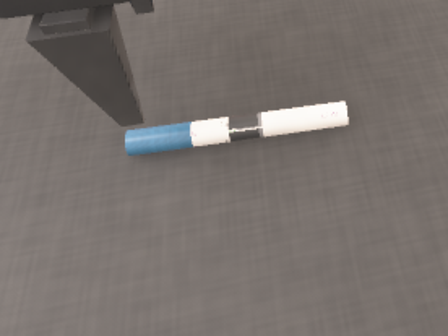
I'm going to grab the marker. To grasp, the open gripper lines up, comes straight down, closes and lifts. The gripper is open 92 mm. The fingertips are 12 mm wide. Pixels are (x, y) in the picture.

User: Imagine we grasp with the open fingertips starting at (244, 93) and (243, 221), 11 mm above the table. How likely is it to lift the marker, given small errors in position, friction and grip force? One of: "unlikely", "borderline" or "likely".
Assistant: borderline
